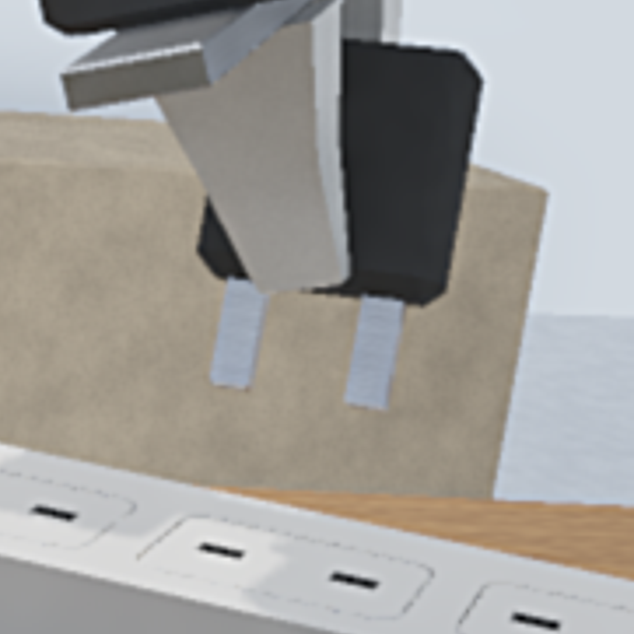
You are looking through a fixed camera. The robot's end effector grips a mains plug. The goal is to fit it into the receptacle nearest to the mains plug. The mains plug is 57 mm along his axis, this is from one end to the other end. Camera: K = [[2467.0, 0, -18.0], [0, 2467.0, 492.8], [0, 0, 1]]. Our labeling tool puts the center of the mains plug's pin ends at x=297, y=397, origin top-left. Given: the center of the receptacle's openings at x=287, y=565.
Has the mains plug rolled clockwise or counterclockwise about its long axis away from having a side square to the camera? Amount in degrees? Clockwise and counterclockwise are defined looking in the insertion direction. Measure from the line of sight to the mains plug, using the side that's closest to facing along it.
13° clockwise
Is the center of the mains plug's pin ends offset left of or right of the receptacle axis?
Left
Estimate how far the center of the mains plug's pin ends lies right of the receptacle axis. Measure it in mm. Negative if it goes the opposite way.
-2.6
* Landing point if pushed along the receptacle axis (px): x=272, y=556
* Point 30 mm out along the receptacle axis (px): x=316, y=384
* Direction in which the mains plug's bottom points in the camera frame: [-0.18, 0.98, -0.05]
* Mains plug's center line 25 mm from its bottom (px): x=325, y=243
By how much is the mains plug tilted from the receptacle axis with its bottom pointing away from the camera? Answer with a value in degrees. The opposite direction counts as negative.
-20
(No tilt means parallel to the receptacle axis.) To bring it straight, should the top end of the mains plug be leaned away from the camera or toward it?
Lean it 20 degrees toward the camera.
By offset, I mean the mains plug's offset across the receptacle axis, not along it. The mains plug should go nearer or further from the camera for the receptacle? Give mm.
Nearer, 3.6 mm.
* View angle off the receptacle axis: 73°
